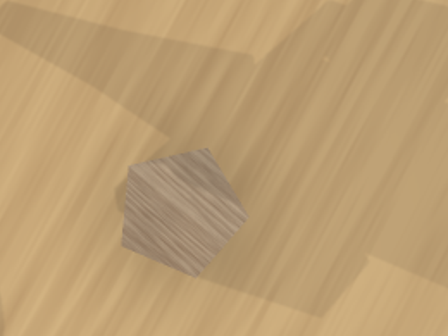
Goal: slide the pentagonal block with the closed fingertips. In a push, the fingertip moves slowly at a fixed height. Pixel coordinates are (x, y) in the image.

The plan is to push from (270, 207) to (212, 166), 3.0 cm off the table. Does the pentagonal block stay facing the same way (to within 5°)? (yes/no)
no
